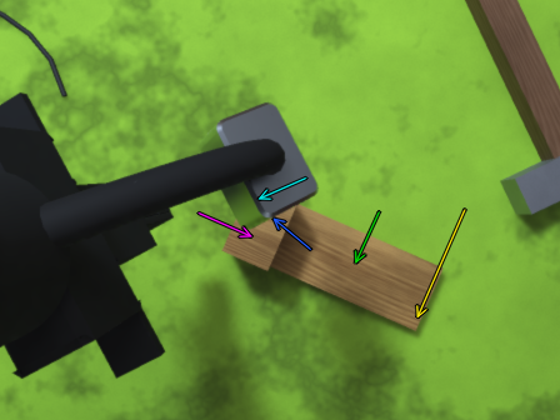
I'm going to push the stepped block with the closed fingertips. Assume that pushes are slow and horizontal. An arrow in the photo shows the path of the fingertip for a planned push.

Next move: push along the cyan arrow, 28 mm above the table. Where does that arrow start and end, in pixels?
From (306, 178) to (259, 198)

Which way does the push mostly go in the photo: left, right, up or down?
left

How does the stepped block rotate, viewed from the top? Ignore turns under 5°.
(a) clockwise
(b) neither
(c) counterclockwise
c
